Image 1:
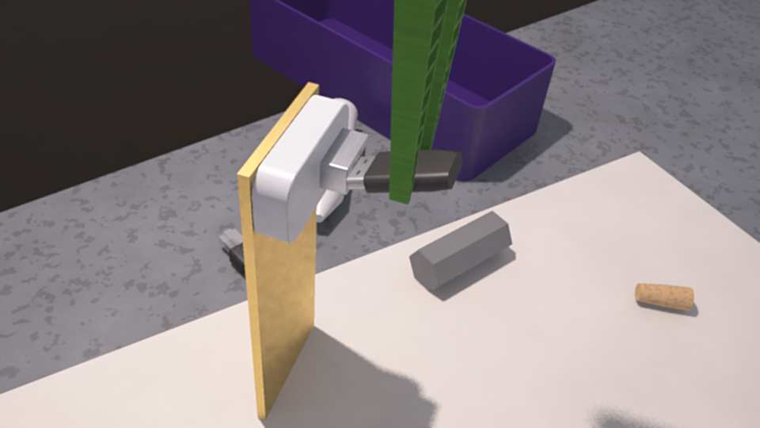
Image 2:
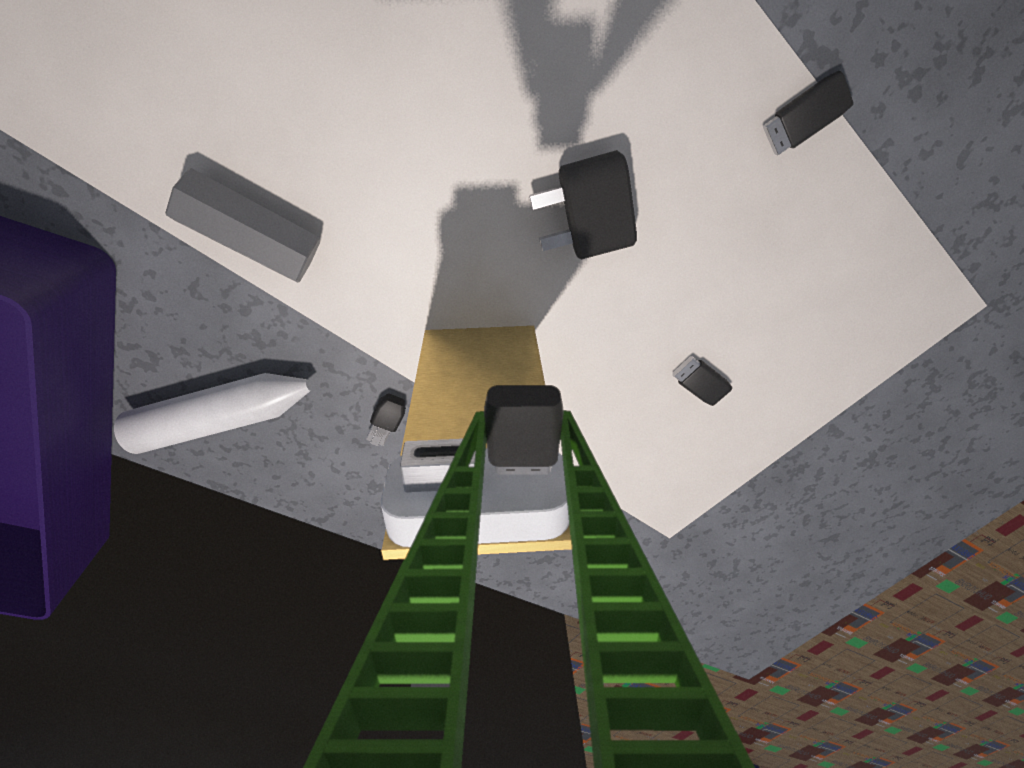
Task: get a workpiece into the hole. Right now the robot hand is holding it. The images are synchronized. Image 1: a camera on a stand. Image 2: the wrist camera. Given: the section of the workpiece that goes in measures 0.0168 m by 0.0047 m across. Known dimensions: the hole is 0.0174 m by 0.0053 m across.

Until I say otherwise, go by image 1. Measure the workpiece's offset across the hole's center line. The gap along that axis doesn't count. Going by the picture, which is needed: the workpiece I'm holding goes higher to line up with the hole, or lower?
higher
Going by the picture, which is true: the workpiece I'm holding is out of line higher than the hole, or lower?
lower
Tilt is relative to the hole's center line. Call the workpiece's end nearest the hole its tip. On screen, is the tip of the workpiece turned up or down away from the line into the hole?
down
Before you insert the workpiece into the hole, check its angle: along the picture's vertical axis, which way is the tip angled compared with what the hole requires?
Down
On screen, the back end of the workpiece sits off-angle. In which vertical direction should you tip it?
Down
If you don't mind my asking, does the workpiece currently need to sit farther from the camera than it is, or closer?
farther
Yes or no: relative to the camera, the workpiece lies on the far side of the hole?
No
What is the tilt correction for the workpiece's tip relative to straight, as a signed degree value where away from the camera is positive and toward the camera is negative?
-13°
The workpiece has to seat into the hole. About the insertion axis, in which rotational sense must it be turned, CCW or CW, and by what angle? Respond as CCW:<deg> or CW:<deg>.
CCW:3
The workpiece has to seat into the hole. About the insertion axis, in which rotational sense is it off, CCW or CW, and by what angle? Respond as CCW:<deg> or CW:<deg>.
CW:3
